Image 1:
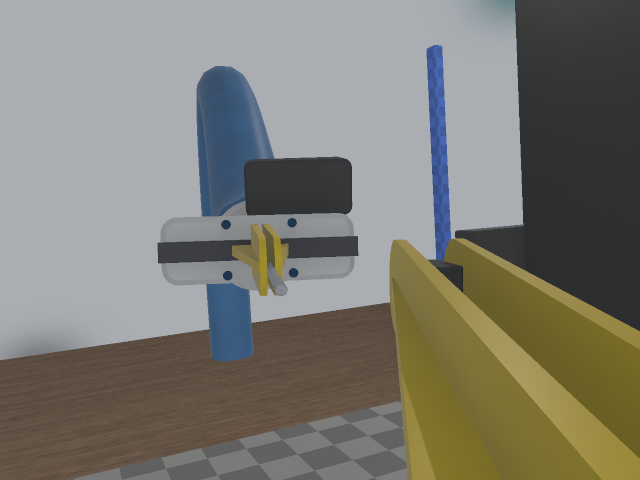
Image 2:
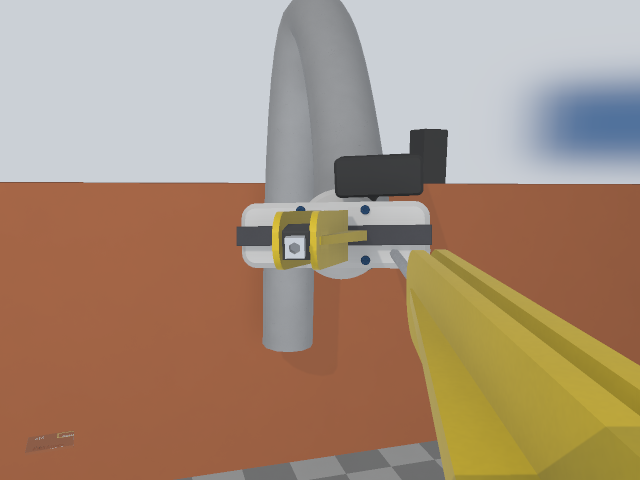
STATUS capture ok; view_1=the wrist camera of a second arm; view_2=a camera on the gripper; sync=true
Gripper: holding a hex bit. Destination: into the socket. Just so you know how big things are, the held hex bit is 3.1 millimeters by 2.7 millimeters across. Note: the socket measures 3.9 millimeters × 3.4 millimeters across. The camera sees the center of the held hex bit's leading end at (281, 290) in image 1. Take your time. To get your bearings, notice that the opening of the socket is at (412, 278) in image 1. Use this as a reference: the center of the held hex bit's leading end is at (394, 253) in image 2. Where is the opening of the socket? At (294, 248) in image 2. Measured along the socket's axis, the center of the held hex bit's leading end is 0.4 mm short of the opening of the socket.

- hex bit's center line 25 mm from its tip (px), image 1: (275, 278)
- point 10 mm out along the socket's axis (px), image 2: (291, 254)
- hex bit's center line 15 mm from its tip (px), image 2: (401, 262)
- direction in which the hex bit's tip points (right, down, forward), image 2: [0.00, -0.16, 0.99]
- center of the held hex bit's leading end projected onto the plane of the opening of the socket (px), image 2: (394, 253)
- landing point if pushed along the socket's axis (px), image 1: (281, 290)
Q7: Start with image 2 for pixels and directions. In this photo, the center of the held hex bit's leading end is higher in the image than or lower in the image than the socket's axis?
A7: lower
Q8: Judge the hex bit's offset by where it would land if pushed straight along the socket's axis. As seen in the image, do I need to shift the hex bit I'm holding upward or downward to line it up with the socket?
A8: upward
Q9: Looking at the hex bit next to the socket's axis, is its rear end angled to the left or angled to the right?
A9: right
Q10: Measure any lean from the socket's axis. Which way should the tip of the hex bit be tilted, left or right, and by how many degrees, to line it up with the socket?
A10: Right, 3 degrees
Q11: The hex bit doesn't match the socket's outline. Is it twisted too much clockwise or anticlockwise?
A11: anticlockwise
